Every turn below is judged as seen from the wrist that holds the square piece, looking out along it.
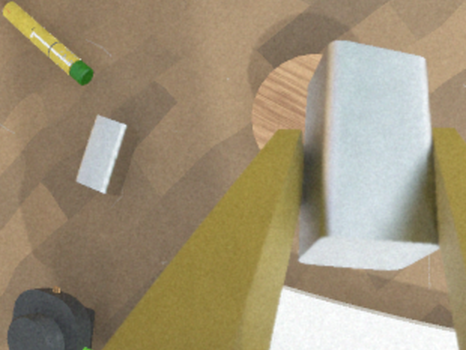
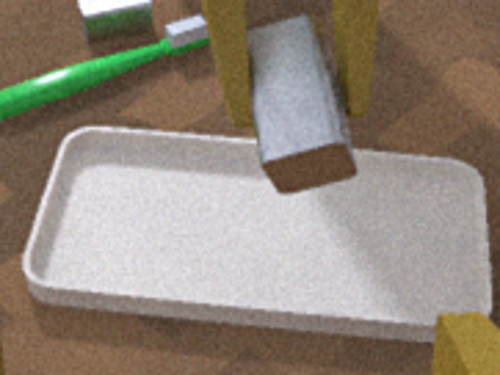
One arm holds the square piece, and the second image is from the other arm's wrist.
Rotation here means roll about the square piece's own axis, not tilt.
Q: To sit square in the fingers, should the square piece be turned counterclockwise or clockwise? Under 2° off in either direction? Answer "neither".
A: counterclockwise
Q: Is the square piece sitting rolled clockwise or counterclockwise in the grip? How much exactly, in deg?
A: 21° clockwise
